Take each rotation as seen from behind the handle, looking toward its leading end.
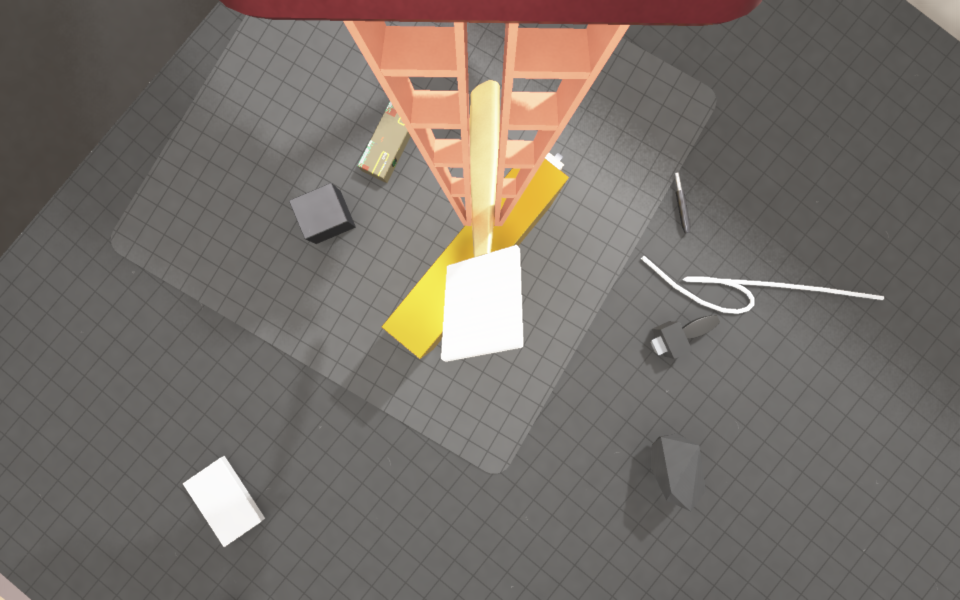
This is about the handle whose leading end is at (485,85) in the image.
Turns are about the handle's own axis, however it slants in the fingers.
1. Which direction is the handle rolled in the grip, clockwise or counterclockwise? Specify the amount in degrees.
Counterclockwise, 29 degrees
